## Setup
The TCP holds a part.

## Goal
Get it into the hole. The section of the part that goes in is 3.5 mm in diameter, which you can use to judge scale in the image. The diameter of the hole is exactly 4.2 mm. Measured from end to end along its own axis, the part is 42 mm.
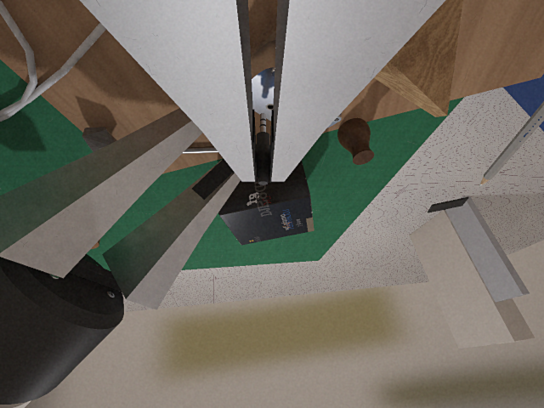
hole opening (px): (270, 107)
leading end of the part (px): (263, 114)
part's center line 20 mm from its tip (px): (263, 145)
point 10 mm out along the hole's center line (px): (269, 121)
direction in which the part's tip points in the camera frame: [-0.01, -0.95, 0.33]
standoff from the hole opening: 7 mm
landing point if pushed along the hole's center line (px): (264, 103)
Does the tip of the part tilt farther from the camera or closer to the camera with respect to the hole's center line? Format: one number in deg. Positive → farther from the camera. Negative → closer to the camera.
1.5
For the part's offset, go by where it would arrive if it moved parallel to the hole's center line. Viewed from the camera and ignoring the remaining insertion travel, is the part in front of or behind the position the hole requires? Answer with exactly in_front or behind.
in_front
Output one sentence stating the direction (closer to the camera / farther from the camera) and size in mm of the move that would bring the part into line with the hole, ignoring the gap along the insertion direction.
Move it 3 mm farther from the camera.
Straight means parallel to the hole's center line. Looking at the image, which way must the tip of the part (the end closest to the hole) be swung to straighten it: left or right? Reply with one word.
right
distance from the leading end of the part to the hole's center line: 5 mm
